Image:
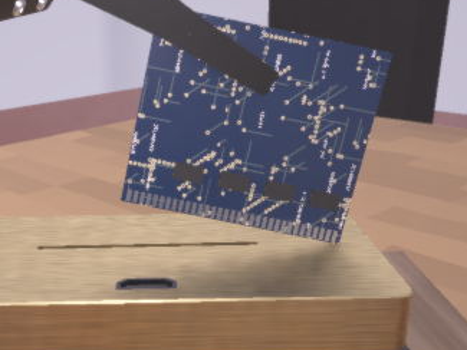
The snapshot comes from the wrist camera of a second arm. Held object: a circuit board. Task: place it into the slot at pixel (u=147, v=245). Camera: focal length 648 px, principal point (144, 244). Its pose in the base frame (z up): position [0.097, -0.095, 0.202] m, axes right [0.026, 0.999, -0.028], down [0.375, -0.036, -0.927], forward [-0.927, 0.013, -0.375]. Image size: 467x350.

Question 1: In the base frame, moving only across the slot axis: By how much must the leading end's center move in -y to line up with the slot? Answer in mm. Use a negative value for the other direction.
25
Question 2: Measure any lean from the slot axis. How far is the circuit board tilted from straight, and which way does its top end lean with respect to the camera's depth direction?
9 degrees, top end away from the camera
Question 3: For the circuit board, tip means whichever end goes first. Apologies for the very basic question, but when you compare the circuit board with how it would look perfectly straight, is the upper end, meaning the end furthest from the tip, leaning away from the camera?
Yes
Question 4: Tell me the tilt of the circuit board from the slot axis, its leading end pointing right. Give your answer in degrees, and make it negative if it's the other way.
-12
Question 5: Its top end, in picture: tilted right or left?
right
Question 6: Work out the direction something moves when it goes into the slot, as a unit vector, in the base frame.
[0.00, 0.00, -1.00]
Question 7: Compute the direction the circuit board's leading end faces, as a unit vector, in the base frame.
[0.13, -0.23, -0.97]
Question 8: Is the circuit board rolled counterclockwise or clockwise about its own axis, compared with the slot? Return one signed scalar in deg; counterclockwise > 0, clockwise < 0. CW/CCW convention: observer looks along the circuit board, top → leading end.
-1
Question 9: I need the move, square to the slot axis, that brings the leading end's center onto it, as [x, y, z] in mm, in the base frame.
[-2.5, -25.5, 0.0]
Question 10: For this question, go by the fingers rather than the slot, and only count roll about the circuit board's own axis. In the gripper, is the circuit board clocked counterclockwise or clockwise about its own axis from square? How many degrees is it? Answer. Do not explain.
1 degree clockwise
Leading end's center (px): (230, 222)
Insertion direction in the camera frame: [0.03, 0.93, 0.38]
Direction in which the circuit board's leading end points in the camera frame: [-0.20, 0.95, 0.24]
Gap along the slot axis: 8 mm
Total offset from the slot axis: 26 mm
